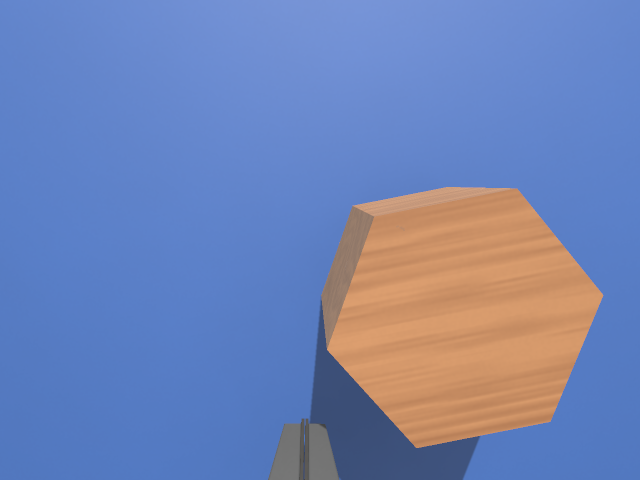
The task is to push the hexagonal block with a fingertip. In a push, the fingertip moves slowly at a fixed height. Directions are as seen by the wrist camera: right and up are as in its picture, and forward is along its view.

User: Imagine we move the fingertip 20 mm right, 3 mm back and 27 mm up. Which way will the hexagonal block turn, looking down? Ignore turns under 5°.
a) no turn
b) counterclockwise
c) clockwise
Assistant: a
